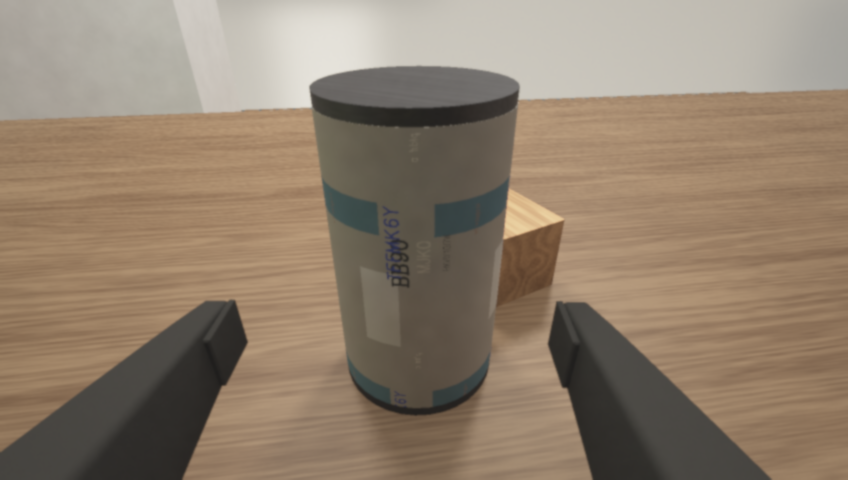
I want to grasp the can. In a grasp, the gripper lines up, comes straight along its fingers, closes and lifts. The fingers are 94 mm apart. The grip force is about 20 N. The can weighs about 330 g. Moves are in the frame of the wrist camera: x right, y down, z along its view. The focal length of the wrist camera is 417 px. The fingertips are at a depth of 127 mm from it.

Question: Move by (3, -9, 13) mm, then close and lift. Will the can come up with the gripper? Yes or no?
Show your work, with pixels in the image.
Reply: Open fingertips: (267, 286) and (547, 287)
Their height above the table: 62 mm
Way in: clear.
The fingers overlap it by 5 mm from their tips.
They meet a corner or a slope.
That's too steep for friction to hold.
Answer: No
